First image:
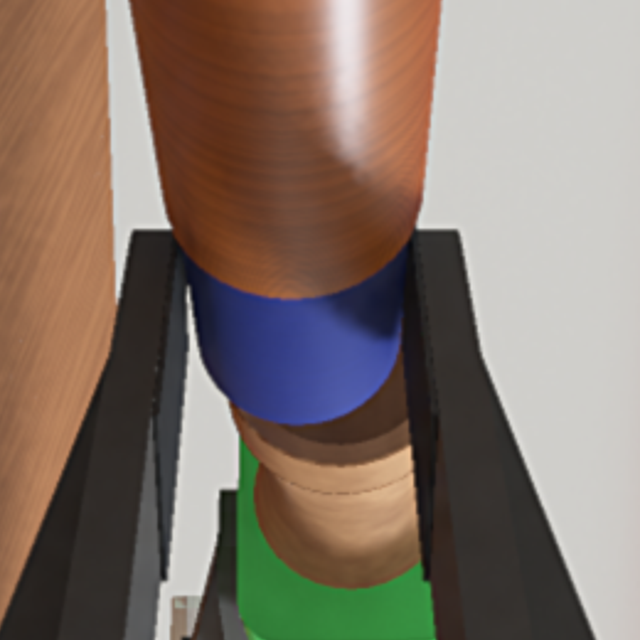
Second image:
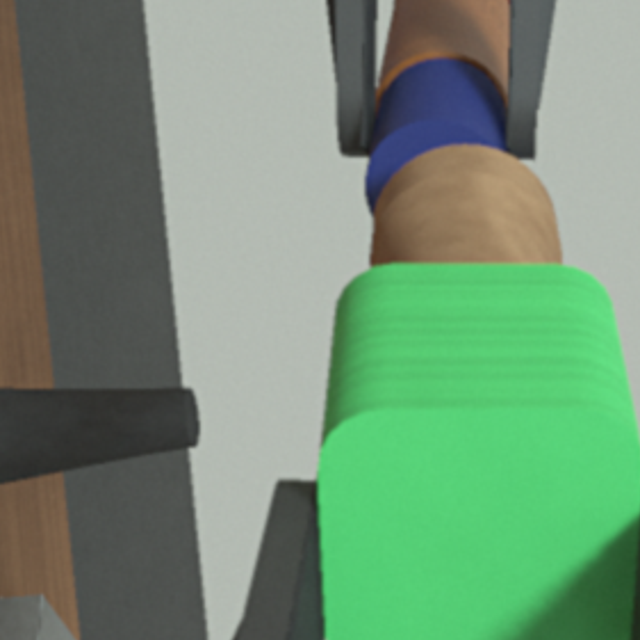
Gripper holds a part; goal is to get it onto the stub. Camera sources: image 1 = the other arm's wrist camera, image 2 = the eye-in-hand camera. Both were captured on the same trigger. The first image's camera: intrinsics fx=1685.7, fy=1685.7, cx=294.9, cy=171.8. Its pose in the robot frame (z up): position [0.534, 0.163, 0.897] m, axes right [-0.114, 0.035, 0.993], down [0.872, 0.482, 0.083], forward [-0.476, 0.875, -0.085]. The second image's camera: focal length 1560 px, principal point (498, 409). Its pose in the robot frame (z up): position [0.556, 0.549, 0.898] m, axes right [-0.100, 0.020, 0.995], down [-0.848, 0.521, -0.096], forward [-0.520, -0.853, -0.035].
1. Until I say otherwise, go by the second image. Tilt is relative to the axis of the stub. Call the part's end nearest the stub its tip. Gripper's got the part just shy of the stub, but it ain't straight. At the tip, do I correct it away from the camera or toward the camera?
Away
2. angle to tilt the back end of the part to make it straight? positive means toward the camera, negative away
+3°
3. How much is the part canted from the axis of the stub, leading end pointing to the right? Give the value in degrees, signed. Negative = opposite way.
-2
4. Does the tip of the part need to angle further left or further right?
Further right
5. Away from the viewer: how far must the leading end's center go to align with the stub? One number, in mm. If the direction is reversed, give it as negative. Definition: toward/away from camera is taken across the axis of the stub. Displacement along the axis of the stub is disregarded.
-2.0
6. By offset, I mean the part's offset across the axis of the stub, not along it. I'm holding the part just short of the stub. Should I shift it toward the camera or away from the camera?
I should shift it toward the camera.
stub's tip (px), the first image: (298, 328)
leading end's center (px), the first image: (339, 350)
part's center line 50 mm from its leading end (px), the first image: (350, 485)
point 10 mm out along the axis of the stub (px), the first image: (299, 367)
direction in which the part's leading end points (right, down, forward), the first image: [-0.05, -0.47, -0.88]
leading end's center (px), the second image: (464, 230)
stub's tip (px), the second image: (436, 189)
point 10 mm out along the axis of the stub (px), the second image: (433, 214)
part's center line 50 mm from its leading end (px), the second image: (472, 412)
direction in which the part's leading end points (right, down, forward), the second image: [-0.04, -0.53, 0.85]
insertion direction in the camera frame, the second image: [0.00, -0.49, 0.87]
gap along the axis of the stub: 10.5 mm
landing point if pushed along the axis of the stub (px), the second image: (465, 203)
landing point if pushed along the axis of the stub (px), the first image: (340, 309)
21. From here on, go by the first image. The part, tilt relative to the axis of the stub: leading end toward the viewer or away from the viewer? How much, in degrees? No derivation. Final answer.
toward, 3°
